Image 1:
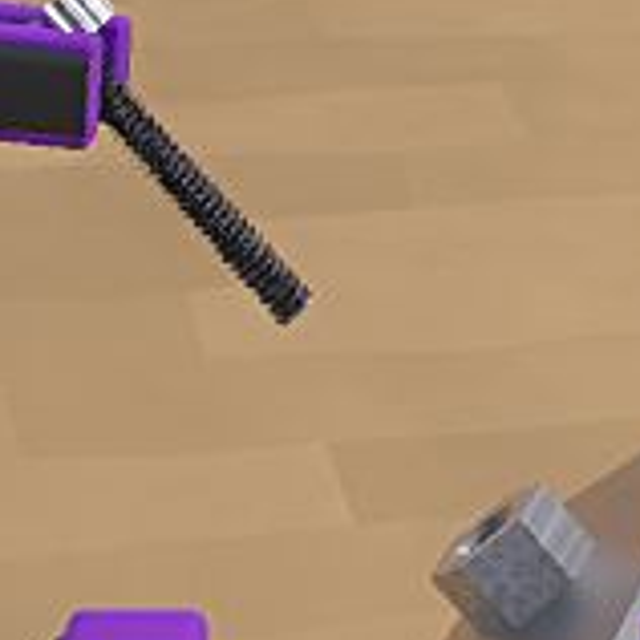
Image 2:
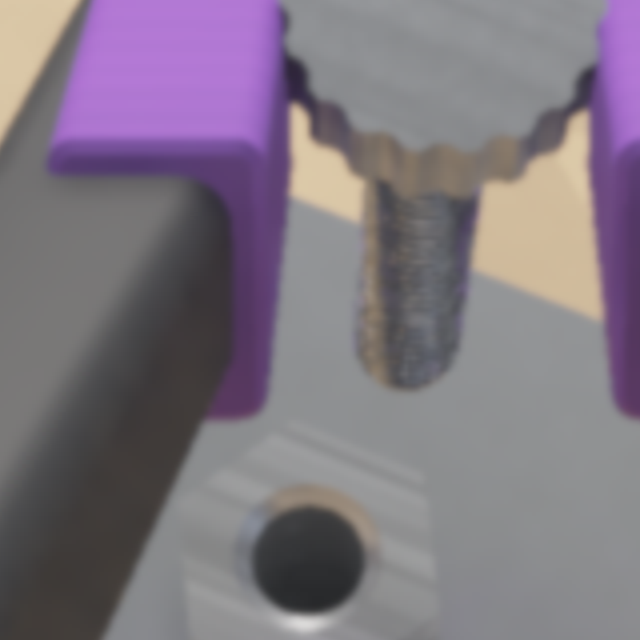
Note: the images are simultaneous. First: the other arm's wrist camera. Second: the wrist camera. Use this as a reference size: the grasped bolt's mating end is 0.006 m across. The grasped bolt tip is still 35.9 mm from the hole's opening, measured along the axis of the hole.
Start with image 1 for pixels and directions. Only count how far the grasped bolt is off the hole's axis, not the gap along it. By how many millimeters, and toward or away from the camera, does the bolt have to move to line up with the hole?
7 mm away from the camera.

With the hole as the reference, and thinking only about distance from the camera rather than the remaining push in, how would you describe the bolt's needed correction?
Further from the camera

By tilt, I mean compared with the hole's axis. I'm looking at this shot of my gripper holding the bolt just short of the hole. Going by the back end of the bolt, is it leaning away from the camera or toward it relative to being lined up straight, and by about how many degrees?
Toward the camera, 3°

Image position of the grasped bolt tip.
[299, 311]

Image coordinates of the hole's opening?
[485, 530]

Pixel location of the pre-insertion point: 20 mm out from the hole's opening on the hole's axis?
[379, 408]

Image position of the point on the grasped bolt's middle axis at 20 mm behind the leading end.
[184, 183]

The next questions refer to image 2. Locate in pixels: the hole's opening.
[307, 556]

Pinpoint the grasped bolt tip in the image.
[406, 343]

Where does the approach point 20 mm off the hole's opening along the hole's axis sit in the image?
[296, 460]

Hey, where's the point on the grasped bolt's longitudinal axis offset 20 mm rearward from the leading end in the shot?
[420, 209]

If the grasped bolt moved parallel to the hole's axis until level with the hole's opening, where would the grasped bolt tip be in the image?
[411, 530]

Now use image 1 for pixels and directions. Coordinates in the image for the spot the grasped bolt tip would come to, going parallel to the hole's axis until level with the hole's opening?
[495, 536]
